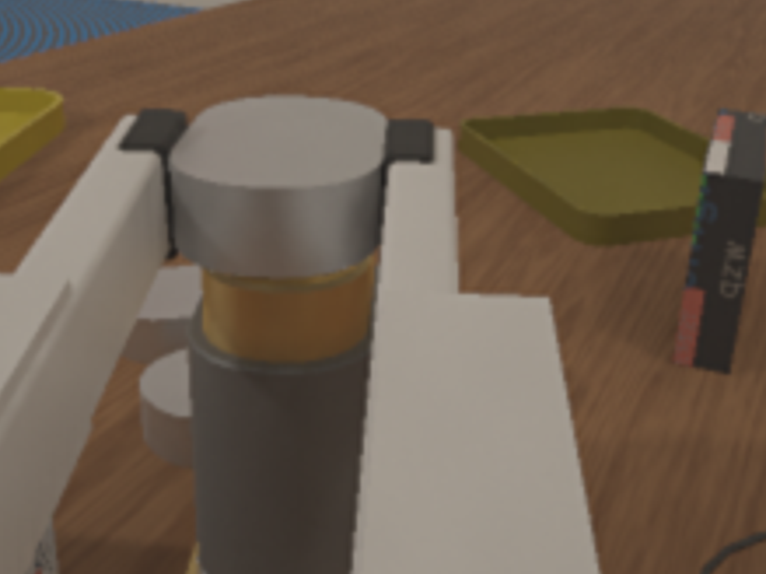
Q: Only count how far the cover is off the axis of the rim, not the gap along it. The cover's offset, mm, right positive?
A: -1 mm

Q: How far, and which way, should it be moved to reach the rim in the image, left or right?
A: 1 mm right

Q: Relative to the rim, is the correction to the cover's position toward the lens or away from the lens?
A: Away from the lens

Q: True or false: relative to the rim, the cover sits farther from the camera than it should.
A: False

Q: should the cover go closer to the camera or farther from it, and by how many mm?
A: farther from the camera, 10 mm
